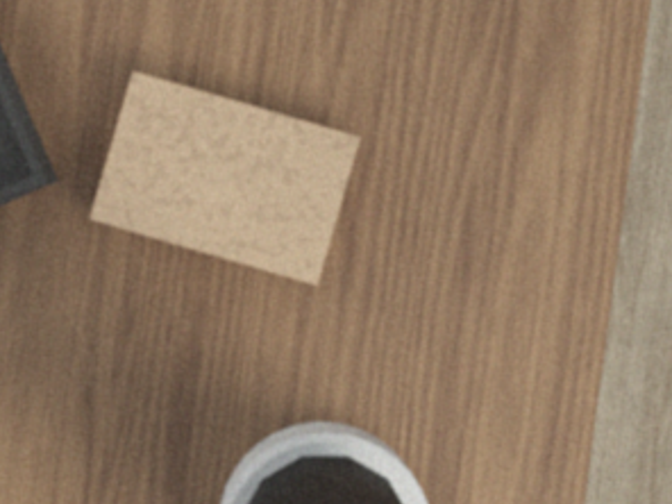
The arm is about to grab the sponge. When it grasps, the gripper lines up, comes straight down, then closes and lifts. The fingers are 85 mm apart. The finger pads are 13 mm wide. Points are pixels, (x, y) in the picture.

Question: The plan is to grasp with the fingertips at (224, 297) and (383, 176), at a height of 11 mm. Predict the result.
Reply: It slips out as the fingers close.
